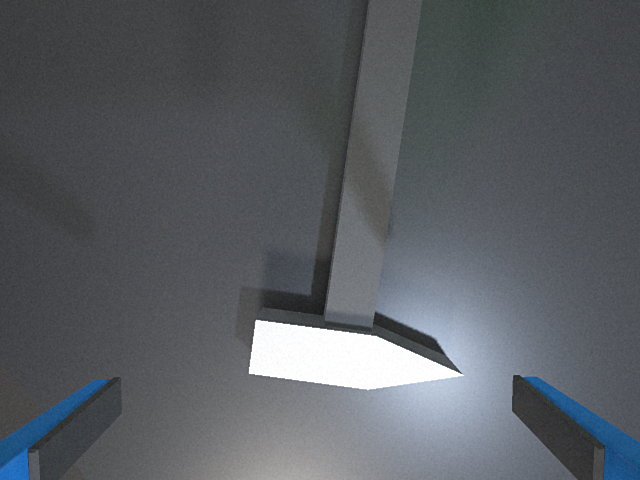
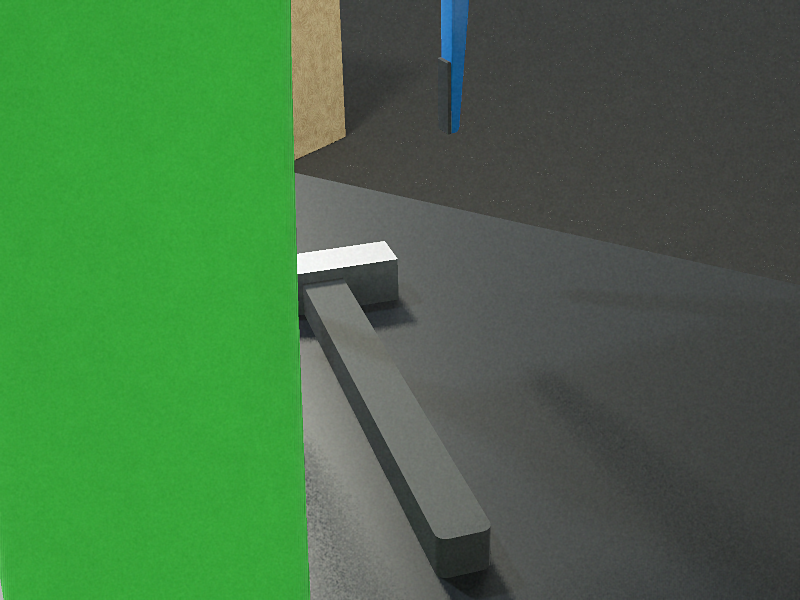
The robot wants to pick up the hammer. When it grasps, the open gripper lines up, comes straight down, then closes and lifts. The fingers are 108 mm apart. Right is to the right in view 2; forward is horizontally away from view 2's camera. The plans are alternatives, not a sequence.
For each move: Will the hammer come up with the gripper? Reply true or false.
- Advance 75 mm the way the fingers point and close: true
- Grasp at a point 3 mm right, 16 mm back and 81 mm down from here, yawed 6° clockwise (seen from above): true
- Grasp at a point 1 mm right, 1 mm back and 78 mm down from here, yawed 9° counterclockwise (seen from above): true
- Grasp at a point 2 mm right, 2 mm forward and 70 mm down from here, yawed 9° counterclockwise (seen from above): true
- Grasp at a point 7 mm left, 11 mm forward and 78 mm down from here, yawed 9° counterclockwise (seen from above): true
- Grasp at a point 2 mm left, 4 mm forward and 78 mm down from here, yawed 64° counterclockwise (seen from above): false
